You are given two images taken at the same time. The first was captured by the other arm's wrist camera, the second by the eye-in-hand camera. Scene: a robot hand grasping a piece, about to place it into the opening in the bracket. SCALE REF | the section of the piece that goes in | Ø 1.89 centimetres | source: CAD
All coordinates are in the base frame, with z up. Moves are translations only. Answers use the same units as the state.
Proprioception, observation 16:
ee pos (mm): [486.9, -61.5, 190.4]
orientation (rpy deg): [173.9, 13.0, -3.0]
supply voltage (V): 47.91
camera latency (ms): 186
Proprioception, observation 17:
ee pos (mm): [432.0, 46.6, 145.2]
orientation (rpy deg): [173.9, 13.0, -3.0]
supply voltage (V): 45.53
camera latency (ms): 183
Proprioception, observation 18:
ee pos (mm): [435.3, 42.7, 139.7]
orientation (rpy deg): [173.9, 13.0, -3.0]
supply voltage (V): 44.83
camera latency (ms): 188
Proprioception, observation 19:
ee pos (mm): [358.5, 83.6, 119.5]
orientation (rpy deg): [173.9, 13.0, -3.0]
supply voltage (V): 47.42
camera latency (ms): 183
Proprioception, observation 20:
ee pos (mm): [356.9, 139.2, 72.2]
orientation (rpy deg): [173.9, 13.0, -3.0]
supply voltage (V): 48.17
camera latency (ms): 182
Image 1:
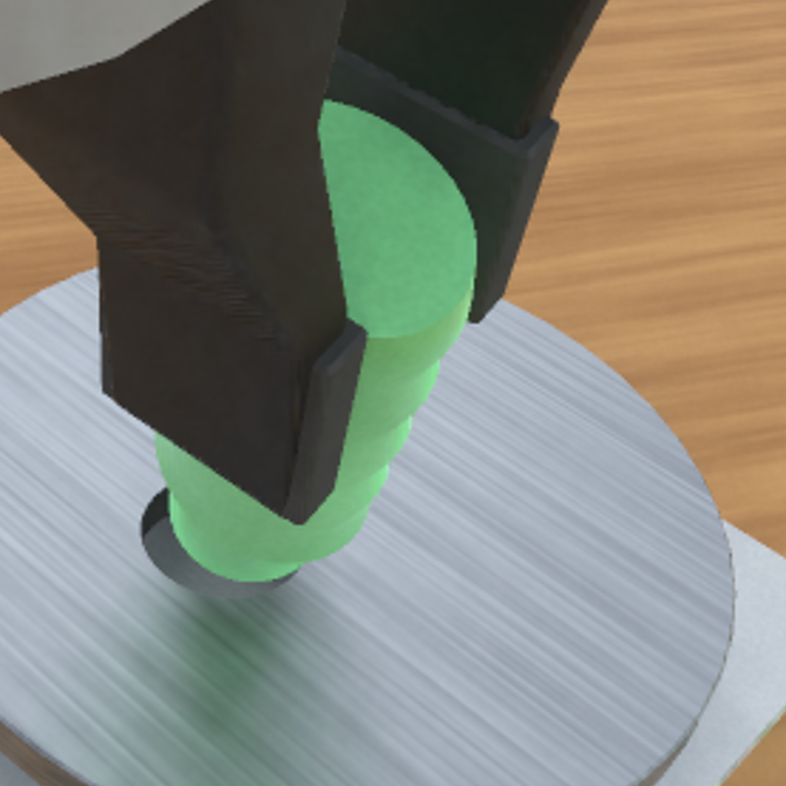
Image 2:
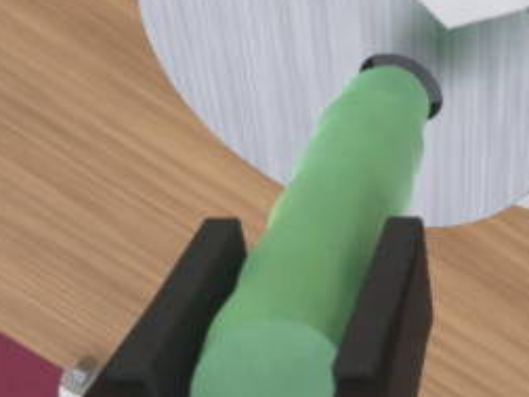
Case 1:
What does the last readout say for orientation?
[173.9, 13.0, -3.0]
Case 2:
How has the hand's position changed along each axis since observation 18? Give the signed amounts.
[-78.4, 96.5, -67.5]
